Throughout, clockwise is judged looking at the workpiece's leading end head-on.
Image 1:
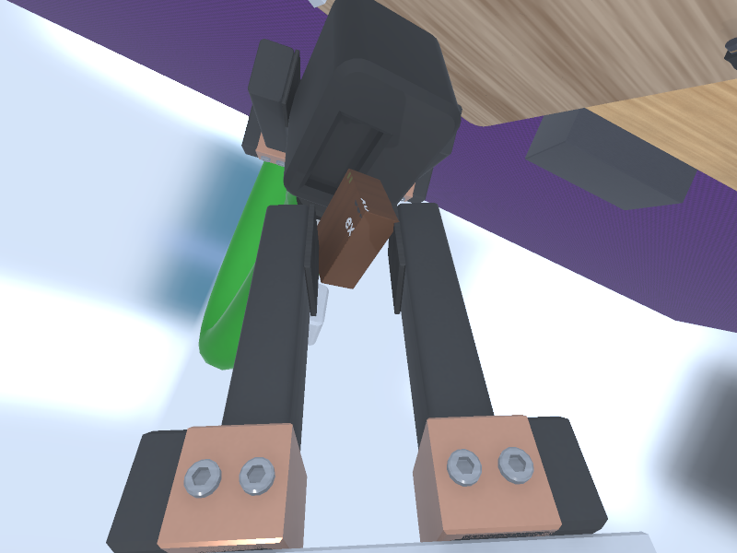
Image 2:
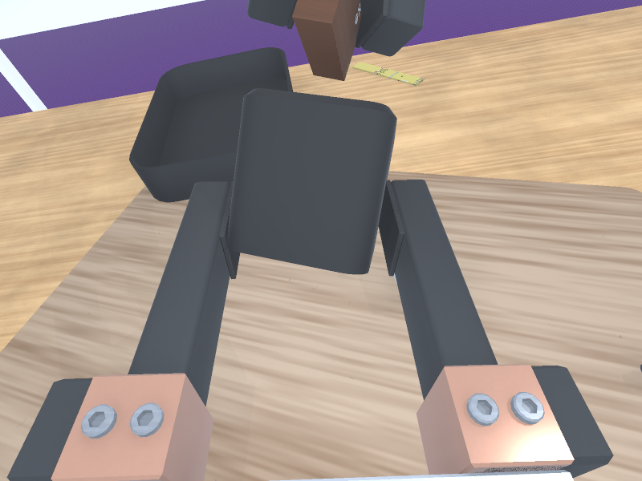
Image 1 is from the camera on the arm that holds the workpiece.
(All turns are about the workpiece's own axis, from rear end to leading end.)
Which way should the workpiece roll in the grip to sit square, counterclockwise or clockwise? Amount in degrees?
clockwise, 29 deg

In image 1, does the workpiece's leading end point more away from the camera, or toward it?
away

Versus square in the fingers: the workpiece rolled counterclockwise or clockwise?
counterclockwise
